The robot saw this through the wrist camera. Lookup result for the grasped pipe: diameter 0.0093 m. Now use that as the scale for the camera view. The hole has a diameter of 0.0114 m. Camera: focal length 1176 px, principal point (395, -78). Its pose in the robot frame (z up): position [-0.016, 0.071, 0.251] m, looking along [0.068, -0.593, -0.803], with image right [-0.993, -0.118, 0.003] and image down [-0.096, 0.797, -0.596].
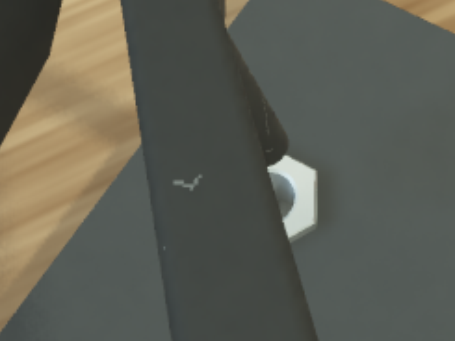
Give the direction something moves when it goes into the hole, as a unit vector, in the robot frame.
[0.00, 0.00, -1.00]
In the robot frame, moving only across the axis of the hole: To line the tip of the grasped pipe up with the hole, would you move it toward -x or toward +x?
+x
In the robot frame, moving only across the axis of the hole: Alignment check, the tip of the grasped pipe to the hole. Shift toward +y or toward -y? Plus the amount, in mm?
2 mm +y
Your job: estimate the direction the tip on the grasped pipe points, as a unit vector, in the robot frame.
[-0.19, -0.01, -0.98]
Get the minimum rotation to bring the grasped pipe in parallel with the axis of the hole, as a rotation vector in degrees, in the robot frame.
[1, -11, 0]
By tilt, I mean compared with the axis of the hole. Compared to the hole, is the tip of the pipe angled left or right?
Right.
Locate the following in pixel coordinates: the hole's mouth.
(267, 196)
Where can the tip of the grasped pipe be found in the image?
(265, 145)
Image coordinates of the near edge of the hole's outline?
(272, 221)
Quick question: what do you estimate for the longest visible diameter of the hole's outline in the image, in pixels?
56
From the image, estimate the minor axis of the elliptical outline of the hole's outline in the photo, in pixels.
51
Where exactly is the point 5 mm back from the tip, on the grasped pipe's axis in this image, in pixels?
(258, 134)
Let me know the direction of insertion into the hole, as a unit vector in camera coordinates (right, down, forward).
[0.00, 0.60, 0.80]
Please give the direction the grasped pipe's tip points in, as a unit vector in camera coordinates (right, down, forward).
[0.19, 0.59, 0.78]
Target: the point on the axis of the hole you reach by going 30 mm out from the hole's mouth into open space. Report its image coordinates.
(253, 131)
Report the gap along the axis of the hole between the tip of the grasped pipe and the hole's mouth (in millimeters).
21
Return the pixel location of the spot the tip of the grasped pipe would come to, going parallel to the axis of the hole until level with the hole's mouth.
(274, 189)
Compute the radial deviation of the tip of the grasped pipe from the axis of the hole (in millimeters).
2
